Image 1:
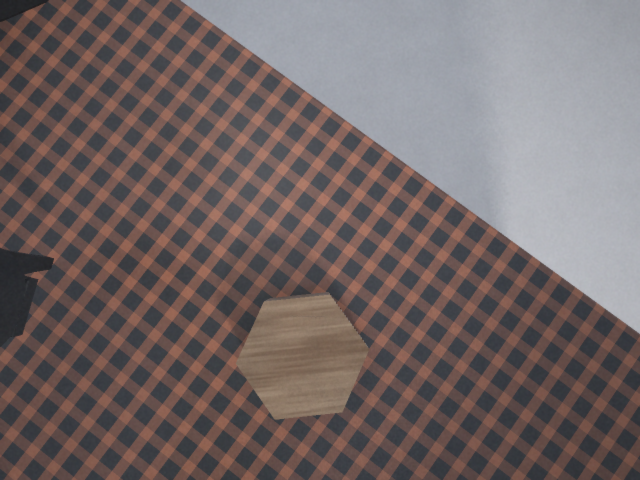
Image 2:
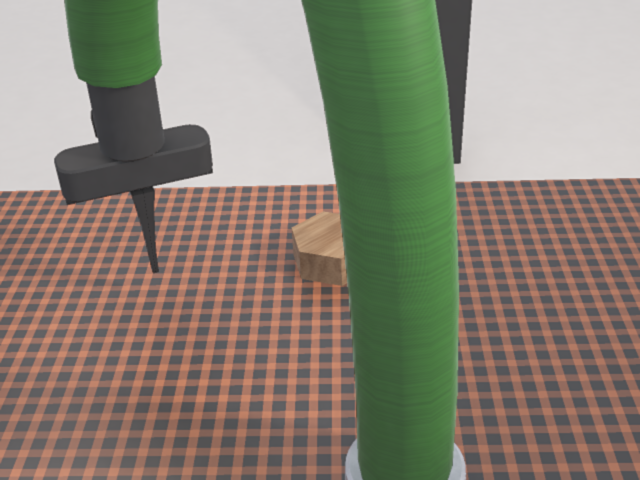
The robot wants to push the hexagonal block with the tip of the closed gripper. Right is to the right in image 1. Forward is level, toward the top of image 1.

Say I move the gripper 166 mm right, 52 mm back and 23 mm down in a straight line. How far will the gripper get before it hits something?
About 140 mm
